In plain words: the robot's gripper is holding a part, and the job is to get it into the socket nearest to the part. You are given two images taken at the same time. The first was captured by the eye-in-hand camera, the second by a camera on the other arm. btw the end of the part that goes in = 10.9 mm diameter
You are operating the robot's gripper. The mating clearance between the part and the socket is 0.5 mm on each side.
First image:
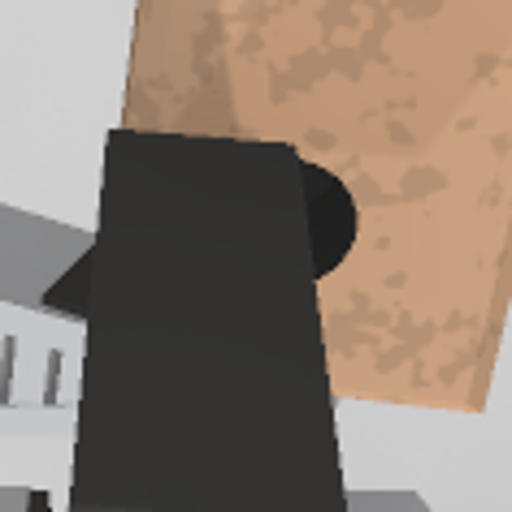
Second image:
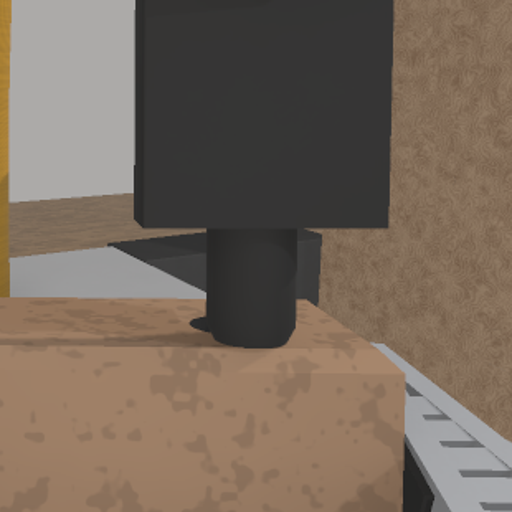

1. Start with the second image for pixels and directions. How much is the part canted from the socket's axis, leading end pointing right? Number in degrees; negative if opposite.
0.0
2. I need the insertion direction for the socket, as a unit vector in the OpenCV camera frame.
[0.00, 1.00, 0.05]
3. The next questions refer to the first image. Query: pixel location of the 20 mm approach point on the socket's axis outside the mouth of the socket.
[299, 350]
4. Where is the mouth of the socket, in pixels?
[284, 223]
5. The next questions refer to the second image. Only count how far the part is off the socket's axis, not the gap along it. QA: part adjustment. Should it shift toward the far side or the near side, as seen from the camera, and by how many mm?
Far side, 8 mm
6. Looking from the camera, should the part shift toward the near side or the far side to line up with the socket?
Far side
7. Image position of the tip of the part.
[250, 339]
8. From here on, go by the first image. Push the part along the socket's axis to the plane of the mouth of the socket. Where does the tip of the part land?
[184, 218]
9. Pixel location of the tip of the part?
[184, 219]
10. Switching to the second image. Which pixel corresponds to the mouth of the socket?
[233, 324]
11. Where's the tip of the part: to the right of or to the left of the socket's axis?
right
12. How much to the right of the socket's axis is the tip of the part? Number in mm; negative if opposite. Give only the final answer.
2
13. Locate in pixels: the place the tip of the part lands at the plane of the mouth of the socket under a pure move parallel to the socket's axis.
[249, 340]
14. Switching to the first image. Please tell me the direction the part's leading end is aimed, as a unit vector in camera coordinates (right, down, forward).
[0.03, -0.41, 0.91]
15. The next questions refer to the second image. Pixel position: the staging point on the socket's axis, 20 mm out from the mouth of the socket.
[234, 178]
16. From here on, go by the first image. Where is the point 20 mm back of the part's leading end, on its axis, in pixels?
[183, 345]
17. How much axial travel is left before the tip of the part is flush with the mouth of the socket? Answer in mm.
0 mm
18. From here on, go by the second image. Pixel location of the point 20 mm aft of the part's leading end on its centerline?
[252, 178]
